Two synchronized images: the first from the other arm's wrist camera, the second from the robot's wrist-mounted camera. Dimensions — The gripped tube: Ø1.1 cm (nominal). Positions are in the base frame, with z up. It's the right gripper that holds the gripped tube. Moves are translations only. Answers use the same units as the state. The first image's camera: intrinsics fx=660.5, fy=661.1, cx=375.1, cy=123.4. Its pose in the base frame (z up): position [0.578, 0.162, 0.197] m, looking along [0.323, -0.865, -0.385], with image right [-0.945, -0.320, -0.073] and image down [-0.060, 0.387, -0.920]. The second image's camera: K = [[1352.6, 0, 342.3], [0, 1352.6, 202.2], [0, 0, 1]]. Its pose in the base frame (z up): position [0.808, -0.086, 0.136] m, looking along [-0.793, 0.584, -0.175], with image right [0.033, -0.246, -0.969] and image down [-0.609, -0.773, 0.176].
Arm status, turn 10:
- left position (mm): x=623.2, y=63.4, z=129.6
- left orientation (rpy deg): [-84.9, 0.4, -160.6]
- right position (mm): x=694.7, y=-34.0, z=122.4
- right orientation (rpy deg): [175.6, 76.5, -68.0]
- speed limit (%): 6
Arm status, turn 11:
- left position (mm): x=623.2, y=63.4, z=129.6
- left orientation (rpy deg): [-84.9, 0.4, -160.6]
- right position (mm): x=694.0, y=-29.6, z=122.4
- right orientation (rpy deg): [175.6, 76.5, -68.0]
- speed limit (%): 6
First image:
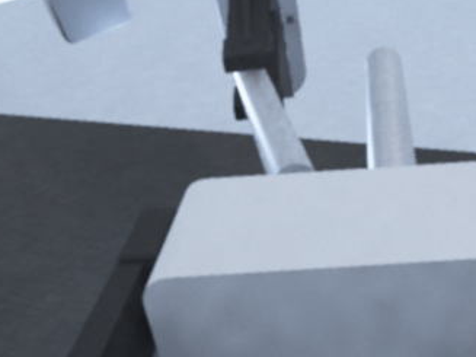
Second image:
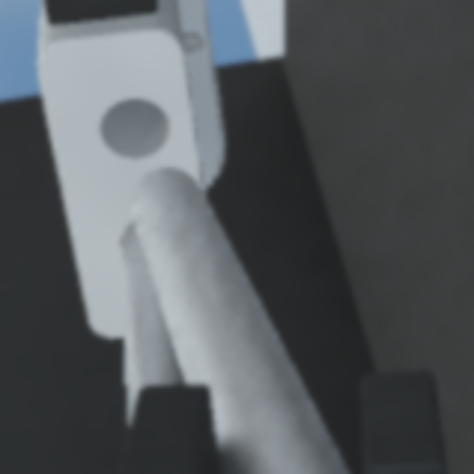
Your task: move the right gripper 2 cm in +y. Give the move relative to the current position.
x=0.0, y=20.0, z=0.0

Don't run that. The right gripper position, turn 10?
x=694.7, y=-34.0, z=122.4

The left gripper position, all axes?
x=623.2, y=63.4, z=129.6

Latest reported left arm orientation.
[-84.9, 0.4, -160.6]

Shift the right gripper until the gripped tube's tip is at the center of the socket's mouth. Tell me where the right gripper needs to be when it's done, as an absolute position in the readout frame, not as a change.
x=686.5, y=-7.7, z=124.3
